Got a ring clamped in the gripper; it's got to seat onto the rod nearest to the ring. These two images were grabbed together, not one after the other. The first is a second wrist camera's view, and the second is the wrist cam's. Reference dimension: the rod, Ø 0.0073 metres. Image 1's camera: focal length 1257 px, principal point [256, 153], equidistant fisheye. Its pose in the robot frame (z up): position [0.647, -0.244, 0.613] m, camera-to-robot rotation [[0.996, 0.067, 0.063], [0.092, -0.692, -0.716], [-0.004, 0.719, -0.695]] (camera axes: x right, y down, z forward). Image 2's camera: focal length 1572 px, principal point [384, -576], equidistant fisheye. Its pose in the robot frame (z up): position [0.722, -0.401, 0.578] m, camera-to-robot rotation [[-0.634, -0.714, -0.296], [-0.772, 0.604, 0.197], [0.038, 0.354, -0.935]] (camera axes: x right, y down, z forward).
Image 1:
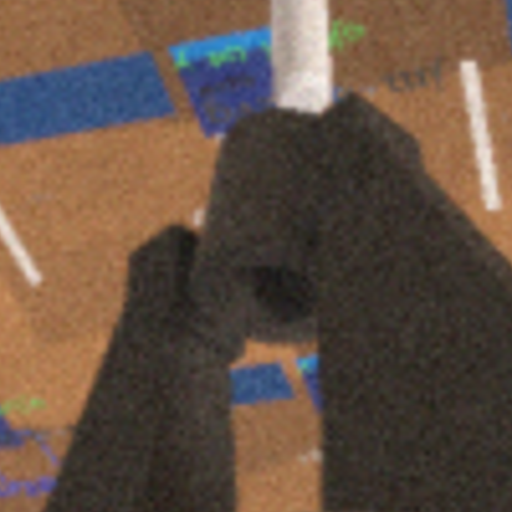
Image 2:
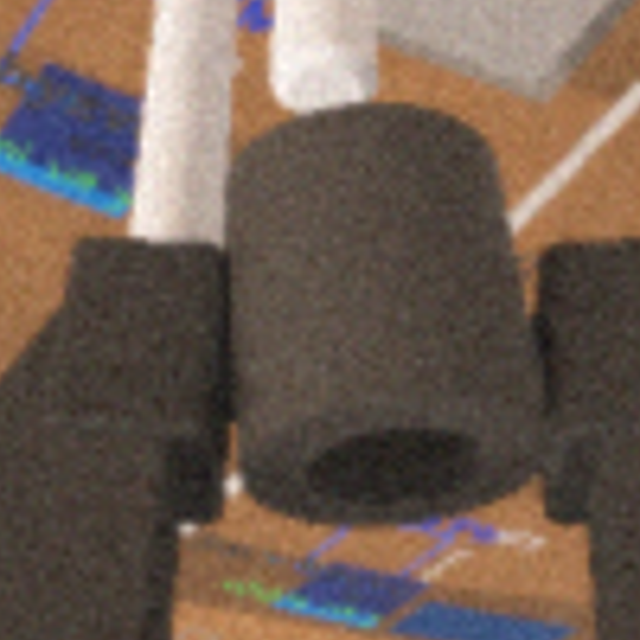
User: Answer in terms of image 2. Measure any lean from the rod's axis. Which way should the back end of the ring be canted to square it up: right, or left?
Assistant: It should be canted left.
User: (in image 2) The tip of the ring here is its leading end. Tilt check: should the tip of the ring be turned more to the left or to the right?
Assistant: right
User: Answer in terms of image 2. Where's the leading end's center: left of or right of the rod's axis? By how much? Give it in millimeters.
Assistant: right, 2.2 mm
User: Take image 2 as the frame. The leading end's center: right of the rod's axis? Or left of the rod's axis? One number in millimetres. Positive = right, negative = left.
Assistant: 2.2
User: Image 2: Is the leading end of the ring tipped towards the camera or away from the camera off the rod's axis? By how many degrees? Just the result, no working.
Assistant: towards, 5.7°
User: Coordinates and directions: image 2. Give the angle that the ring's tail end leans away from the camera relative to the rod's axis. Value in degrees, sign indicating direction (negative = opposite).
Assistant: 5.7
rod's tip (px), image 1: [302, 100]
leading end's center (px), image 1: [291, 160]
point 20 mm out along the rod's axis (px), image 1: [305, 223]
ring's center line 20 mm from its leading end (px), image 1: [271, 289]
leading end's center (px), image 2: [360, 182]
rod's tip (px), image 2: [325, 91]
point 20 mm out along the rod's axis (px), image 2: [328, 320]
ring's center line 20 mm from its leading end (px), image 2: [396, 453]
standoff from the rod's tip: 8.7 mm
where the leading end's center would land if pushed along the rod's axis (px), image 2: [357, 89]
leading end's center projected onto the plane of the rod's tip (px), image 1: [290, 110]
